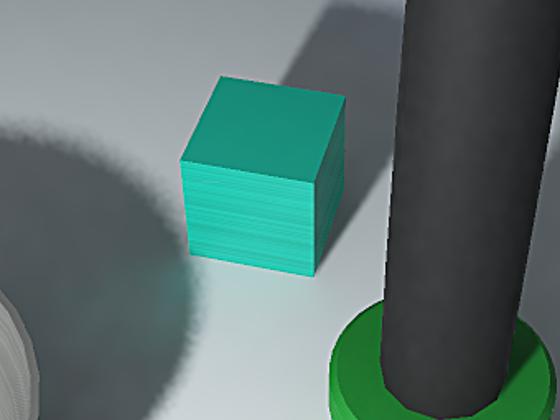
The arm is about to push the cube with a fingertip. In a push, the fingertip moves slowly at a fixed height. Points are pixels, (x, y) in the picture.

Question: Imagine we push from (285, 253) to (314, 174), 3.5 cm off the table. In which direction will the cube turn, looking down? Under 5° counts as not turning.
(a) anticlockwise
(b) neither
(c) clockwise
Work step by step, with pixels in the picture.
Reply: In the picture, it goes mostly up.
The center of mass is at (266, 176). Projected to the push's height, it's at (266, 166).
The push's line passes right of the center of mass.
Pushing up, right of the center of mass, turns it counterclockwise.
Answer: a
